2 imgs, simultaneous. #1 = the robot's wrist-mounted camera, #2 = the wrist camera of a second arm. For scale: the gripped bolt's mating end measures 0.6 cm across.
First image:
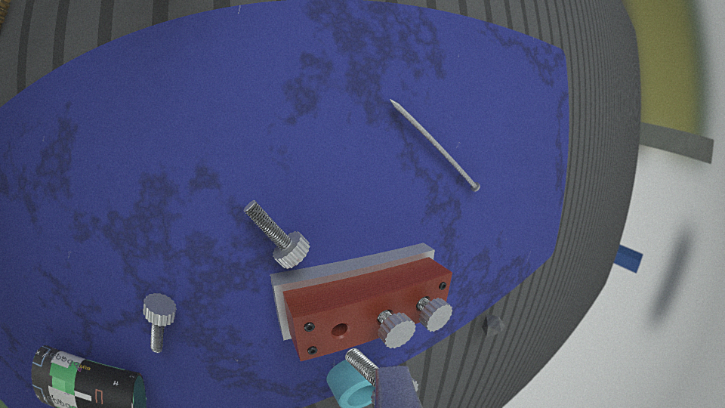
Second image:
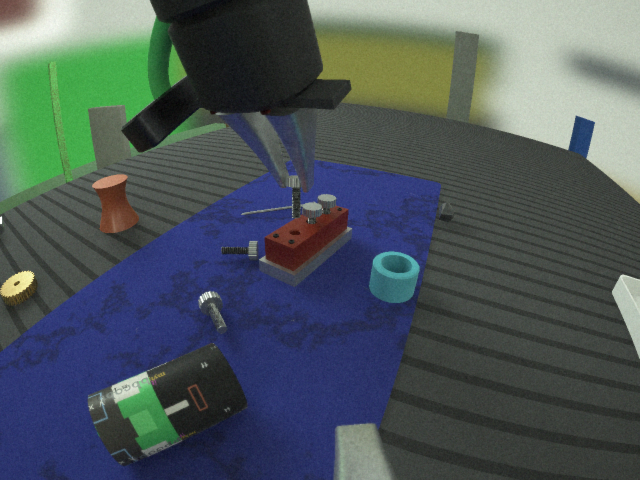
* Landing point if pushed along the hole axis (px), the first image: (339, 333)
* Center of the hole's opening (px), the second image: (295, 232)
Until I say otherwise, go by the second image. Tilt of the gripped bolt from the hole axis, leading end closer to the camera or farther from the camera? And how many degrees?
Closer, 11°
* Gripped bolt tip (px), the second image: (296, 217)
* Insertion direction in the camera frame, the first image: [-0.44, -0.27, 0.86]
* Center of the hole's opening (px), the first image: (340, 331)
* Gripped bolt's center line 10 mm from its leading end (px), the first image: (367, 369)
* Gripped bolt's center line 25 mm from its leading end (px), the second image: (296, 180)
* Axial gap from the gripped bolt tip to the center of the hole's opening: 12.1 mm
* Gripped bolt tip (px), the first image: (351, 354)
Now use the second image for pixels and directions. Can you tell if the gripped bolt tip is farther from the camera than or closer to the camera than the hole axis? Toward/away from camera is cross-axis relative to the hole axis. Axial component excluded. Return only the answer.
Closer
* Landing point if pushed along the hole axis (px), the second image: (296, 233)
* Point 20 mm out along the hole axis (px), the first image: (363, 366)
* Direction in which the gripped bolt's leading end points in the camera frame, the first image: [-0.57, -0.13, 0.81]
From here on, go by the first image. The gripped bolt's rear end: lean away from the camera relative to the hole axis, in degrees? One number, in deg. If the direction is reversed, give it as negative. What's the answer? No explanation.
-3
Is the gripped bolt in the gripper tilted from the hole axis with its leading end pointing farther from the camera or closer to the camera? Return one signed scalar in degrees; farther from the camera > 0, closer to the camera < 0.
+3
